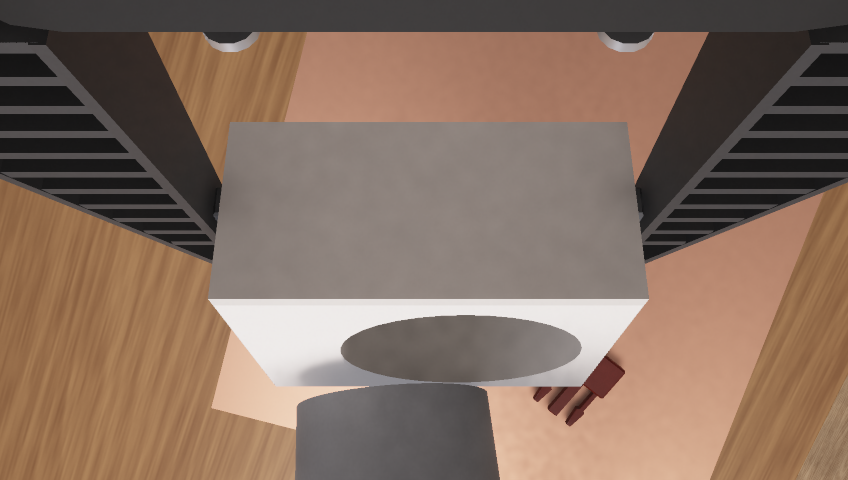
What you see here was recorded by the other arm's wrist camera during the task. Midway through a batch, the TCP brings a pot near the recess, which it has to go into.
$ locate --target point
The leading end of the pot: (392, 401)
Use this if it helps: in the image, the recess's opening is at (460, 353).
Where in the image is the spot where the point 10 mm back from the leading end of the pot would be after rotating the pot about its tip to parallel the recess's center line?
(392, 450)
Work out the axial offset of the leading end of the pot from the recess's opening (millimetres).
4.5 mm
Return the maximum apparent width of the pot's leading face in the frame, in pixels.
191 px
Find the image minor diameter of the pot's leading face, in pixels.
30 px
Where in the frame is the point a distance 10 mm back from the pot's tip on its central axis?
(396, 450)
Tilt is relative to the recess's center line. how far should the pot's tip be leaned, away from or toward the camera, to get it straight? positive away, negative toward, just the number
+4°
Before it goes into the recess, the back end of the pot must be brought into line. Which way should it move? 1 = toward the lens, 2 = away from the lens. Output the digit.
1
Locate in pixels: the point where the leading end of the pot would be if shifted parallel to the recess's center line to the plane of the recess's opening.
(393, 380)
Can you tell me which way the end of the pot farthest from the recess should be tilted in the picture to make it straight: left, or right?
Left
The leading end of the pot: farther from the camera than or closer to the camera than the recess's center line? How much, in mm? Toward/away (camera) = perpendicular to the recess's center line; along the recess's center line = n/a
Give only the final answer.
Farther, 20.5 mm
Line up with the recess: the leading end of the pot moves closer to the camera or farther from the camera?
Closer
